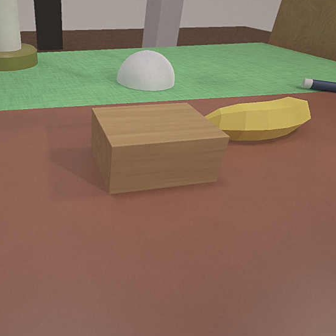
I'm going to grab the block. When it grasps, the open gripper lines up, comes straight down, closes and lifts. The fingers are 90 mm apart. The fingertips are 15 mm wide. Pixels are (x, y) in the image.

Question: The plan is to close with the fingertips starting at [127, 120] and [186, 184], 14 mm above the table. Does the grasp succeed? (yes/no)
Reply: yes
